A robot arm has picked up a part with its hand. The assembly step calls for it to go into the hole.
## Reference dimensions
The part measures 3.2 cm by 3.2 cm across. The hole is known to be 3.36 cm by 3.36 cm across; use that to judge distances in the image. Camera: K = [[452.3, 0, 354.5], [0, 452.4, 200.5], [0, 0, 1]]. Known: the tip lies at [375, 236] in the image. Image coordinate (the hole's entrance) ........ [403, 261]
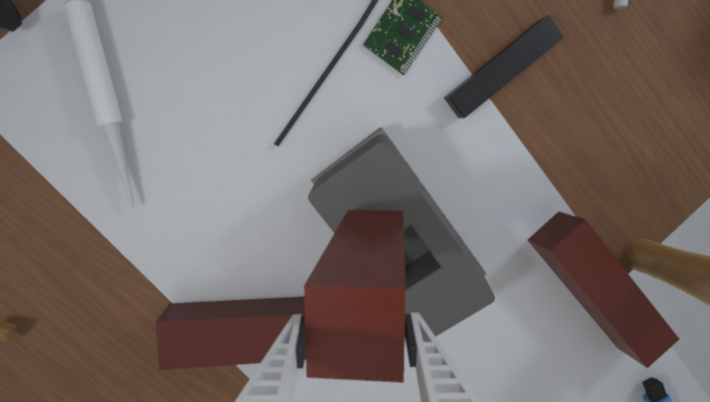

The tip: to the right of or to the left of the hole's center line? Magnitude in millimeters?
left, 15.9 mm

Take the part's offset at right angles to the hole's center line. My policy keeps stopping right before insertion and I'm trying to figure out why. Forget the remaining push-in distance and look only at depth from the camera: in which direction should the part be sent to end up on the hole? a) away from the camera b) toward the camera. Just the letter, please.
a

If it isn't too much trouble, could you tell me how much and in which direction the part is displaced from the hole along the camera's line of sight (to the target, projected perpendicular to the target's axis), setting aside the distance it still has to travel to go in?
21.0 mm toward the camera

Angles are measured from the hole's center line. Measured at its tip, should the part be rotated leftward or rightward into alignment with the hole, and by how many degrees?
Leftward, 2°

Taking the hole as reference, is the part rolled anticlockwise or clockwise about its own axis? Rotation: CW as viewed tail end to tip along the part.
clockwise

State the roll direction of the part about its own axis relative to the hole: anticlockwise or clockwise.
clockwise

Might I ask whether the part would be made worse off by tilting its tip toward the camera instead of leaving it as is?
No

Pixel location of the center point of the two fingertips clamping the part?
[356, 323]

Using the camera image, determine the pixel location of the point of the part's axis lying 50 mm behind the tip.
[369, 263]

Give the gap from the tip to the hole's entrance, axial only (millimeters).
9.7 mm

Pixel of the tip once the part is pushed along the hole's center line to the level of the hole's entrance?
[375, 231]

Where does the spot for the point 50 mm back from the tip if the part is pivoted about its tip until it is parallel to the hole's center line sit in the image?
[374, 273]

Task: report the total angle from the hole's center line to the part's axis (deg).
7 degrees
